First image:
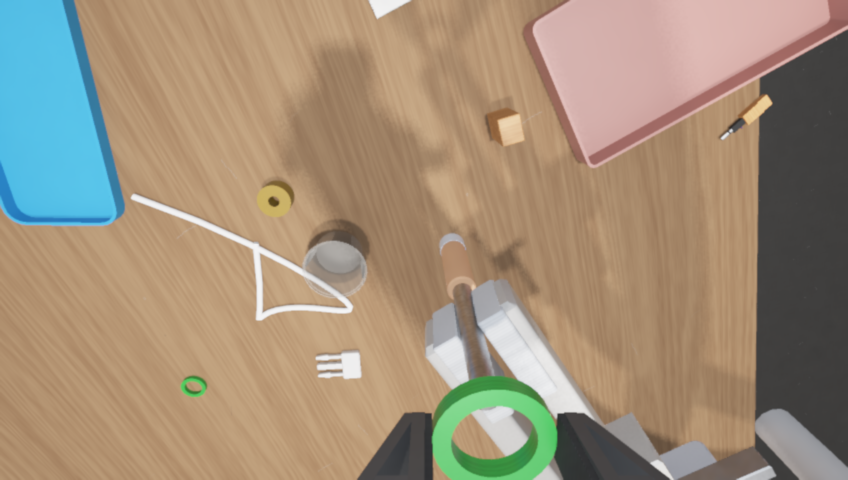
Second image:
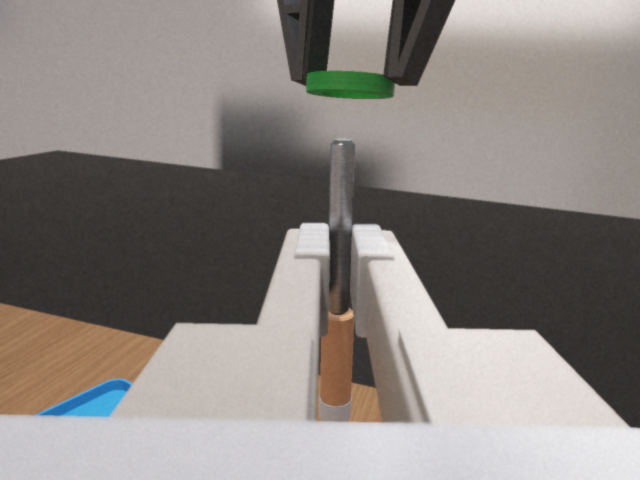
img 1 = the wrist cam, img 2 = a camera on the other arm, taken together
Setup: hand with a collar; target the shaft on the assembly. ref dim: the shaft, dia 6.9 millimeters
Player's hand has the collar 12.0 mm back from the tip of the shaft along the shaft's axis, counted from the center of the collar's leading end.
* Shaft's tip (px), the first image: (487, 403)
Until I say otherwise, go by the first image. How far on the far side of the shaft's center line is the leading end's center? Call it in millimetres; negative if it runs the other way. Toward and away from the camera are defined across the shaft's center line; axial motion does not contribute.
-5.7
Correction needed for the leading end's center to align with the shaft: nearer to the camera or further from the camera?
Further
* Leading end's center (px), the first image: (491, 426)
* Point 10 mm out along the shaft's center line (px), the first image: (495, 437)
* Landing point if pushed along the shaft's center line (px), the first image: (482, 385)
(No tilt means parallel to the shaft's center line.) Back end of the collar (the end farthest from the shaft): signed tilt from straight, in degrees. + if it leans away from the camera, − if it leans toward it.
-7°
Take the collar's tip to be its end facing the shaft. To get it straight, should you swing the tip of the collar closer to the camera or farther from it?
closer
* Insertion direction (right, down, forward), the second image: [-0.02, 0.95, 0.31]
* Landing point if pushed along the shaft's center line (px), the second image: (348, 137)
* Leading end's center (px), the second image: (349, 95)
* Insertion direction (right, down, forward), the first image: [-0.04, -0.42, 0.91]
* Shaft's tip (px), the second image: (343, 139)
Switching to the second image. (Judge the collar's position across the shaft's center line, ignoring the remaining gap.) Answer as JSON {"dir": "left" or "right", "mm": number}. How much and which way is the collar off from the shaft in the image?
{"dir": "right", "mm": 1.5}
